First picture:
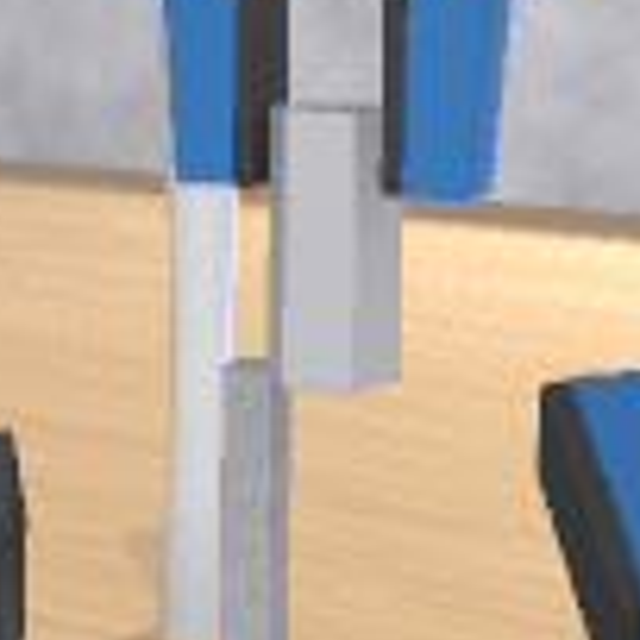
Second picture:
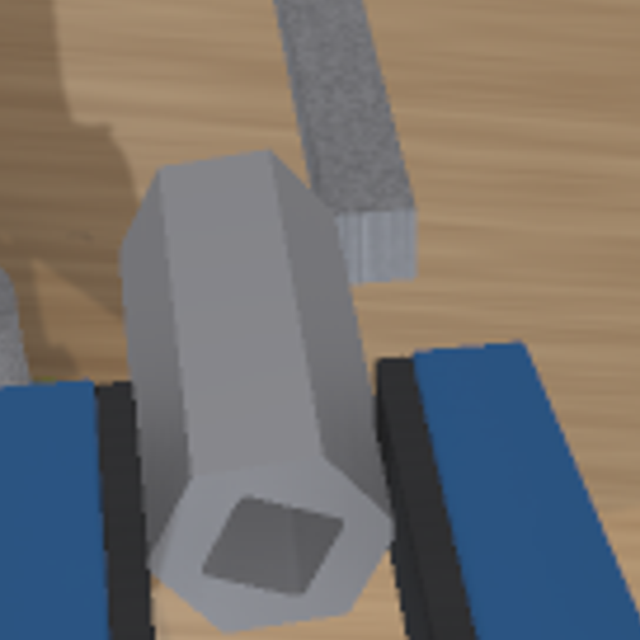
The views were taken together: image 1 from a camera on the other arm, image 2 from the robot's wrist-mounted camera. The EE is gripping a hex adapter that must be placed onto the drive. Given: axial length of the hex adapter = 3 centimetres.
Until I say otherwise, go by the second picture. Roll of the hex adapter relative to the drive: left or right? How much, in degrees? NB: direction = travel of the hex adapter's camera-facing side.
24° right

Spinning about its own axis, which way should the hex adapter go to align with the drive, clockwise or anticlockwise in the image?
It should go anticlockwise.

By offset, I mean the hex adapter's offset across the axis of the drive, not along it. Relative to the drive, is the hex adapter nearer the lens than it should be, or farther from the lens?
Nearer

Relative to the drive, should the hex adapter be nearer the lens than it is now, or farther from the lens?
Farther

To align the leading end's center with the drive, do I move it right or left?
Right

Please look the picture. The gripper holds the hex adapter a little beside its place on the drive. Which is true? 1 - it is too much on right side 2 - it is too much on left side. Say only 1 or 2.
2

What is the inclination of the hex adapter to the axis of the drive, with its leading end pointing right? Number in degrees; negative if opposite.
0

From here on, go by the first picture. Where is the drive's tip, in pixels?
(257, 364)

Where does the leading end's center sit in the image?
(332, 376)

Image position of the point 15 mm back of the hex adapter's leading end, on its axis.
(334, 242)

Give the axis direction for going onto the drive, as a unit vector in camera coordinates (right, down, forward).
[-0.01, 1.00, 0.07]

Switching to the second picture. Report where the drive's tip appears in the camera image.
(372, 247)

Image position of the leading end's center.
(226, 230)

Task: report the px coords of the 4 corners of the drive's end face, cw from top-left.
(326, 216), (417, 208), (417, 278), (328, 286)

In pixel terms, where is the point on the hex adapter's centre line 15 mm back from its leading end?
(247, 375)

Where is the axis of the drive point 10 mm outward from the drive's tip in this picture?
(393, 342)

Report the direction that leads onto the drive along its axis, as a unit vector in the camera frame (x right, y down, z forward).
[-0.06, -0.53, 0.84]

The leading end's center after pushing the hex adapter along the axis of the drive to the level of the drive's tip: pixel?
(226, 228)

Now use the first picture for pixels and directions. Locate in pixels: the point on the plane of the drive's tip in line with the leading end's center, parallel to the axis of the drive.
(332, 378)
